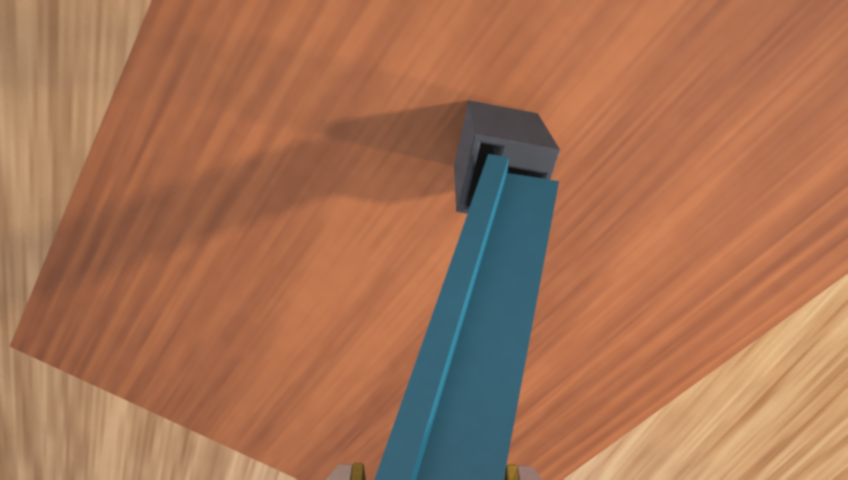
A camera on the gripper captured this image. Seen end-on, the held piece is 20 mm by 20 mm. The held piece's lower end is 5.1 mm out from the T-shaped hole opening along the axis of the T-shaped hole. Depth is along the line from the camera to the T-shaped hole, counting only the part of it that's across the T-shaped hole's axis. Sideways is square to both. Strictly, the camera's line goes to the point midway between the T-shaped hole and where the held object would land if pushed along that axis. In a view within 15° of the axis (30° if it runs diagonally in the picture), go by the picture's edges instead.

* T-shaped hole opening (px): [506, 182]
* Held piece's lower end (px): [522, 184]
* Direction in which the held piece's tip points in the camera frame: [0.29, -0.70, 0.65]
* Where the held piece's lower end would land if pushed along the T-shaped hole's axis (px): [519, 178]
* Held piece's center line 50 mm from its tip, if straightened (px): [555, 282]

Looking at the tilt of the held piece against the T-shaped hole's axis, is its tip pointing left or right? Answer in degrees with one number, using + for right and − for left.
+20

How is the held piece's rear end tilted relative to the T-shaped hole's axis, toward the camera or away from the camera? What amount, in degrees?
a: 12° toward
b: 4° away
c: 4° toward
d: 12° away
d

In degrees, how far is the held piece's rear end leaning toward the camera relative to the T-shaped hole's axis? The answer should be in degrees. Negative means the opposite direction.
-12

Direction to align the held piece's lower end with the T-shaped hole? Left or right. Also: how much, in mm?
Left, 4.0 mm

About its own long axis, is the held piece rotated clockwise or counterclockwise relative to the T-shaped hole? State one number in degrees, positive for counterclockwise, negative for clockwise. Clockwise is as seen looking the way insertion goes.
+10
